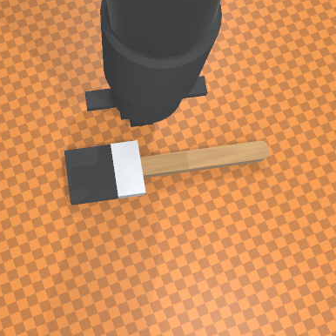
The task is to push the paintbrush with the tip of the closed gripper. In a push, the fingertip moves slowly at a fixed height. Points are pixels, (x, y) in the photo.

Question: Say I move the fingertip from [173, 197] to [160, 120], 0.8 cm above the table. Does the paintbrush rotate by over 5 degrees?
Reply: Yes

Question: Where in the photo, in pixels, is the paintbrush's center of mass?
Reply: [144, 167]

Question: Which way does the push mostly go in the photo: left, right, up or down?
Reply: up
